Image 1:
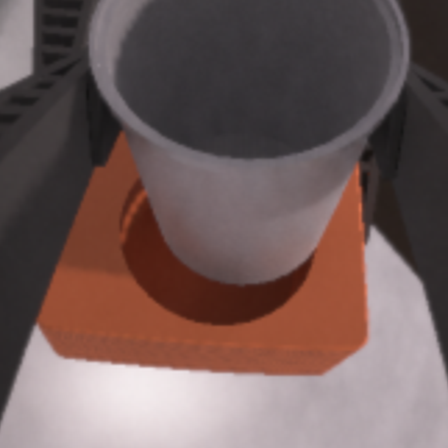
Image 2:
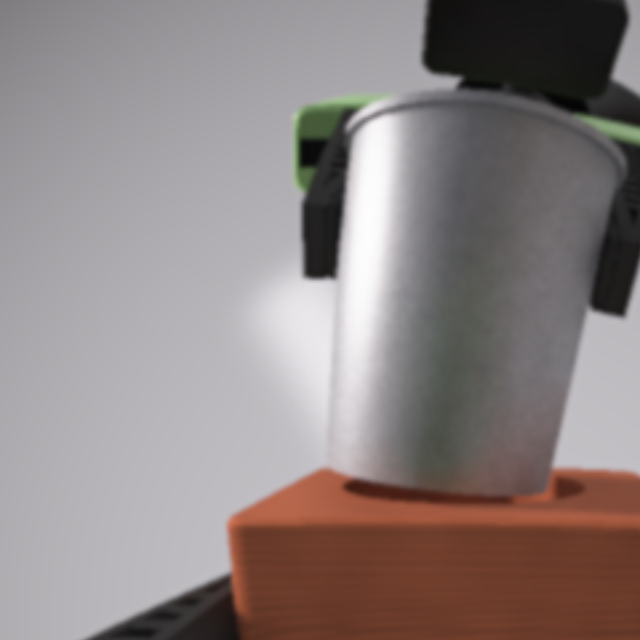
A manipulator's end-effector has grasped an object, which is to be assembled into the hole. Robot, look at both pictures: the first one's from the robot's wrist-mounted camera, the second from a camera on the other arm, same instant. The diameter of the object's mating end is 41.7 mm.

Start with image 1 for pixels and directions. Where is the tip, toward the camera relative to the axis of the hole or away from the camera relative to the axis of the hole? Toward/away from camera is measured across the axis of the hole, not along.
away
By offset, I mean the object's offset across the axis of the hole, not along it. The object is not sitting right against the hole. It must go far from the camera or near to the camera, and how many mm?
Near to the camera, by 7.1 mm.
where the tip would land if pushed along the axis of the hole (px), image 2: (436, 486)
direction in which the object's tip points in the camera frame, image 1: [-0.02, 0.58, 0.81]
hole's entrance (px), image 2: (464, 482)
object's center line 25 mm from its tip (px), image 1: (244, 150)
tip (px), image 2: (436, 472)
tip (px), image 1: (242, 203)
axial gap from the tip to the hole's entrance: 2.8 mm
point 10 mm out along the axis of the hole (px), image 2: (464, 432)
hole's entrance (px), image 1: (219, 229)
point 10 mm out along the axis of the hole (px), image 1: (224, 212)
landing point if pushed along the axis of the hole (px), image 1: (240, 208)
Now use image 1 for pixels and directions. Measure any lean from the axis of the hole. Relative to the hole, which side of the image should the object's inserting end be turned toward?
Left
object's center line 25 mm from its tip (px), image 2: (455, 340)
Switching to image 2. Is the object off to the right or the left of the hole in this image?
The left
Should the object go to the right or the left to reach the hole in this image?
The right
